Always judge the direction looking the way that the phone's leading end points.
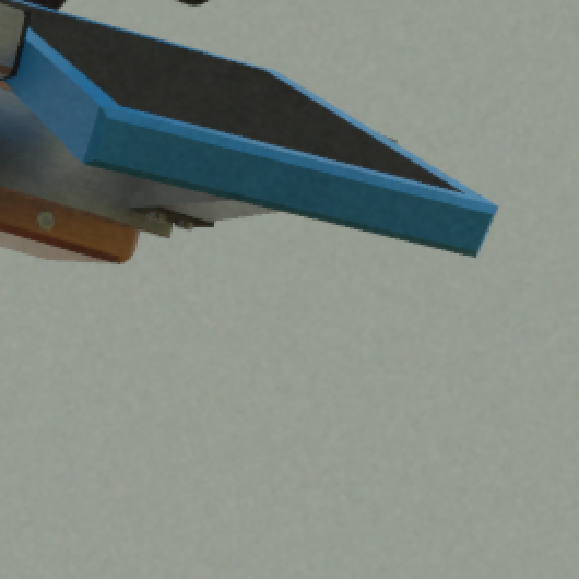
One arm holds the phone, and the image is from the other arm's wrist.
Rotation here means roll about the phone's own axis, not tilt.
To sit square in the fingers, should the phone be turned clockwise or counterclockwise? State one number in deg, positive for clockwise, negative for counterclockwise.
-3
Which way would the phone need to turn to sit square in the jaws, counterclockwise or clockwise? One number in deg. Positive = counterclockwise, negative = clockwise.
+3
